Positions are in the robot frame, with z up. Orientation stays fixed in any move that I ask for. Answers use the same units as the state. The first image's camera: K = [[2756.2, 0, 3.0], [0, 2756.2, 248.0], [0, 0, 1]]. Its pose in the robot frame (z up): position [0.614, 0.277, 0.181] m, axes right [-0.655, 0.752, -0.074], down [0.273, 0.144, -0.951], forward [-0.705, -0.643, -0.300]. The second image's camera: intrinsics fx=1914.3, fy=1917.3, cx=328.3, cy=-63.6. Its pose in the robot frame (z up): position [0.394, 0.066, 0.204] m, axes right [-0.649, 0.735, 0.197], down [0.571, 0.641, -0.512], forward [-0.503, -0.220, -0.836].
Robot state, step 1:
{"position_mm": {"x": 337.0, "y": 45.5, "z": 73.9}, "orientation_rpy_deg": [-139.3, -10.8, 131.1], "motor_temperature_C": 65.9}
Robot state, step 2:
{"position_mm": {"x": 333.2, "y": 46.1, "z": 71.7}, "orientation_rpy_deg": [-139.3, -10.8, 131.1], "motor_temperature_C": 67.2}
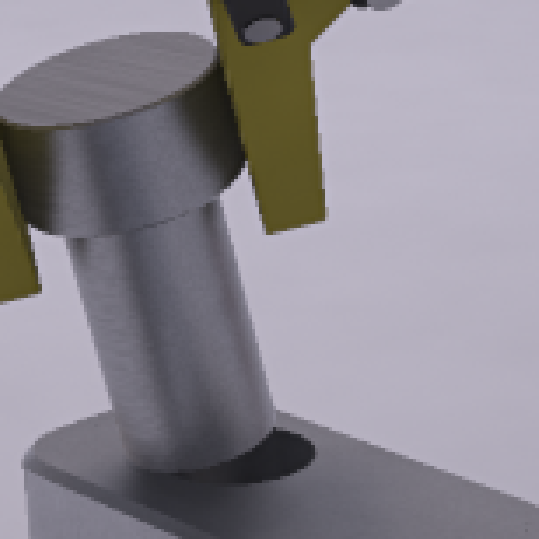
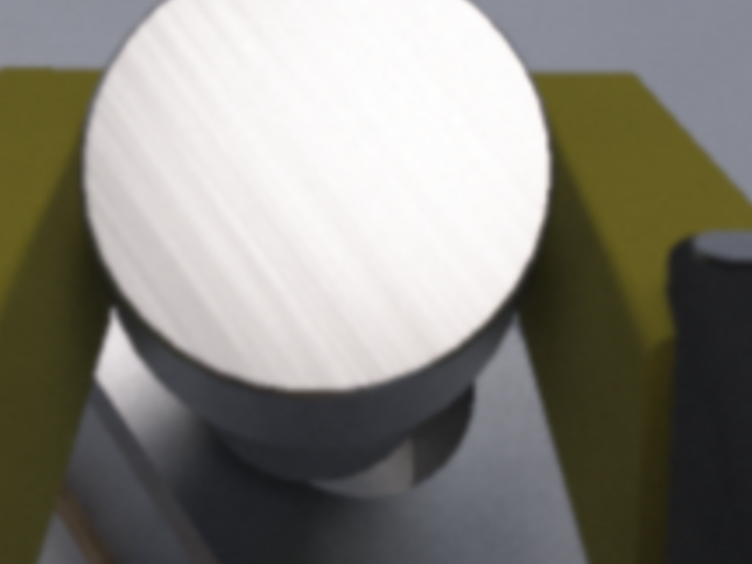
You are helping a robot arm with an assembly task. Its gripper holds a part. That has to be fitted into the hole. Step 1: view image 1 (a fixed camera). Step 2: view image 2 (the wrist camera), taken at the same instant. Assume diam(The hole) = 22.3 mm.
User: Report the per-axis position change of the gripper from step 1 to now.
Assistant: {"x": -3.8, "y": 0.6, "z": -2.2}
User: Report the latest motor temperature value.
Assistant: 67.2 C
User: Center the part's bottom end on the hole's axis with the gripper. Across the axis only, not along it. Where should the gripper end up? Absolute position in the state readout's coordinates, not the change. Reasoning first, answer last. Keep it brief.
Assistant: Now at {"x": 333.2, "y": 46.1, "z": 71.7}
Move by {"x": -3.3, "y": 3.9, "z": 0.0}
x: 333.2 - 3.3 = 329.9
y: 46.1 + 3.9 = 50.0
z: 71.7 + 0.0 = 71.7
Answer: {"x": 329.9, "y": 50.0, "z": 71.7}
